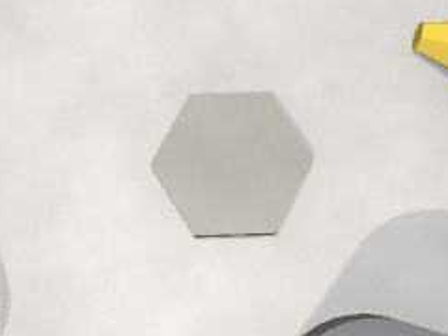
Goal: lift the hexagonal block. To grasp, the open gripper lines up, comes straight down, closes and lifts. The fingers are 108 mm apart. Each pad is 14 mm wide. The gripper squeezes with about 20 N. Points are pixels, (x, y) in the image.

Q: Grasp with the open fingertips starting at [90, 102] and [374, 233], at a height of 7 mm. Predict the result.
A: It's held firmly, and lifts cleanly.
